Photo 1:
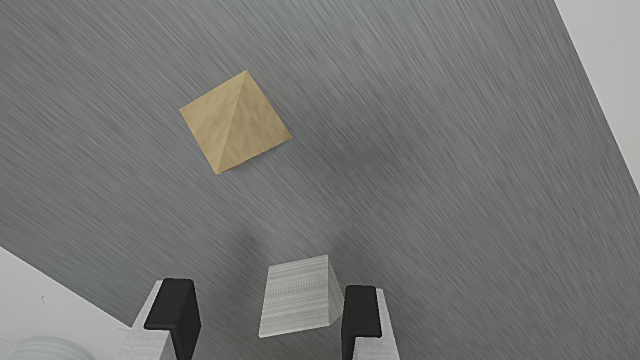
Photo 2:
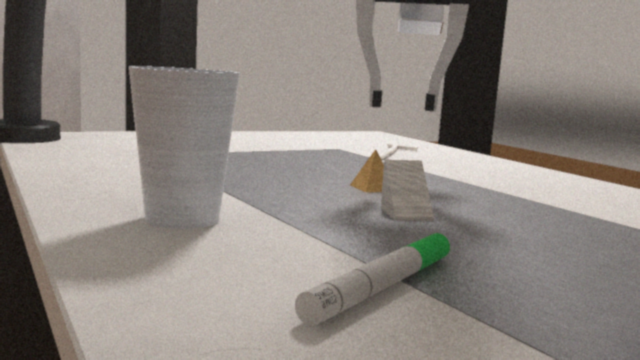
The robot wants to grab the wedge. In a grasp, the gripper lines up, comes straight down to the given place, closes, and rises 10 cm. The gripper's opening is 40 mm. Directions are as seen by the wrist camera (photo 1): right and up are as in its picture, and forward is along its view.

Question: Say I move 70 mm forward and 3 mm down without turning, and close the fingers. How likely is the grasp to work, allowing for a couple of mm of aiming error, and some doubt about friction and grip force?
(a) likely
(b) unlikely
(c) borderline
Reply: b

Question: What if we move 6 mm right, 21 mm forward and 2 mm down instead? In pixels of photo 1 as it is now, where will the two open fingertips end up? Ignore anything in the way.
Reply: (235, 290) and (357, 295)

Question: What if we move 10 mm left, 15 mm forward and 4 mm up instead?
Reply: (182, 277) and (310, 281)

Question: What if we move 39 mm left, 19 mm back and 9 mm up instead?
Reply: (5, 287) and (180, 293)
